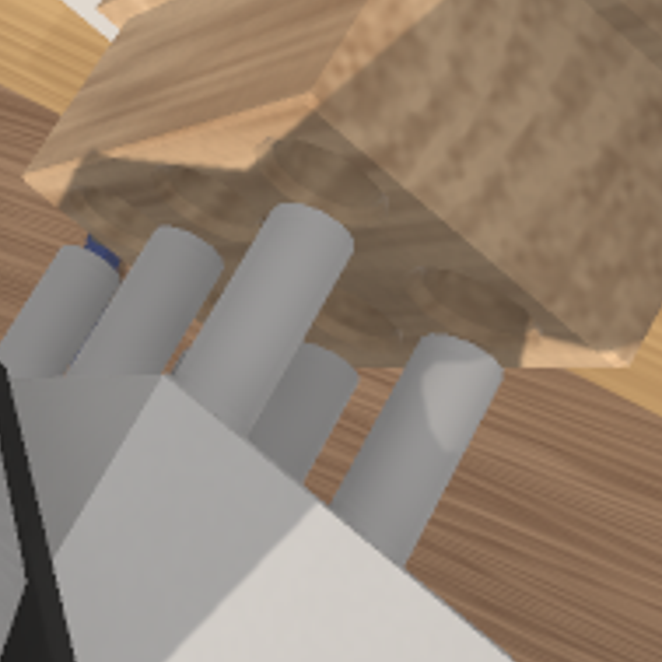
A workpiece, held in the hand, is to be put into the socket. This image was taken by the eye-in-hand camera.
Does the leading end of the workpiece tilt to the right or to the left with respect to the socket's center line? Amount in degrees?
1° left

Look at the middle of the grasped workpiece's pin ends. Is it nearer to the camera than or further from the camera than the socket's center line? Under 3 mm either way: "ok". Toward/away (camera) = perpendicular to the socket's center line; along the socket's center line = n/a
ok

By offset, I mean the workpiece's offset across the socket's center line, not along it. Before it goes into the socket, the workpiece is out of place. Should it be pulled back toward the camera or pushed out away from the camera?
Pushed out

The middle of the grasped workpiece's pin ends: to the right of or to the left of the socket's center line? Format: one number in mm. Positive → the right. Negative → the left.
0

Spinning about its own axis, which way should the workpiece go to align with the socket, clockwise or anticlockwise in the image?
It should go anticlockwise.

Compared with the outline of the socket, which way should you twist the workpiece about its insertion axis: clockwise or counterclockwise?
Twist it counterclockwise.

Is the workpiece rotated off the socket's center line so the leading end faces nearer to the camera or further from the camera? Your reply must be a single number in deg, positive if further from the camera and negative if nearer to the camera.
3

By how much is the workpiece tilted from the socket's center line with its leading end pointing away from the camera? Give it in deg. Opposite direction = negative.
3

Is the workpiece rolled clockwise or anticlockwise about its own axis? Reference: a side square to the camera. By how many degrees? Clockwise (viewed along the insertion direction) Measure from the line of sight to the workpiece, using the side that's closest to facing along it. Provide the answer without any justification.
29° clockwise
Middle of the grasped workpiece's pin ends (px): (257, 307)
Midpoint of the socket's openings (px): (276, 260)
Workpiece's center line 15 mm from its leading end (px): (140, 506)
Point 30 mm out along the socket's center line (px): (27, 661)
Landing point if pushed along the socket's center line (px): (286, 260)
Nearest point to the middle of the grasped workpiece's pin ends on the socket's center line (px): (247, 307)
